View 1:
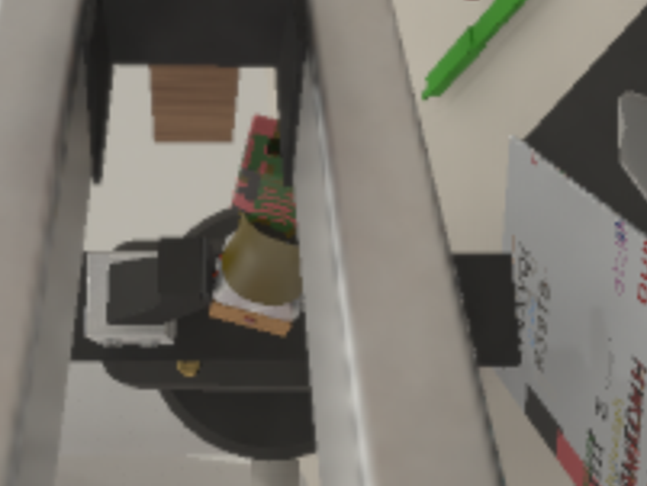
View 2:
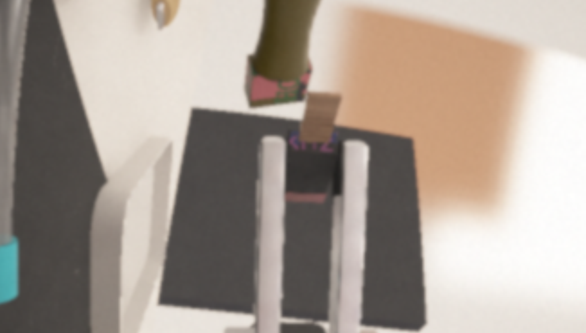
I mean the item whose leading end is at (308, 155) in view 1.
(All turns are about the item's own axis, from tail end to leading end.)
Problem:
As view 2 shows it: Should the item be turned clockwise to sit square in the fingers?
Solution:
Yes
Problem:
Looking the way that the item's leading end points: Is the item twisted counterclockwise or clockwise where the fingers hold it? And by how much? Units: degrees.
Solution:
Counterclockwise, 13°
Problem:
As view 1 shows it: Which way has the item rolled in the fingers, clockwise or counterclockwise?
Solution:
Clockwise
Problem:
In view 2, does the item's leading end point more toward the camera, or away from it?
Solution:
Away
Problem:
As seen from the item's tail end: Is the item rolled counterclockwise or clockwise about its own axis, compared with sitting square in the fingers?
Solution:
Counterclockwise
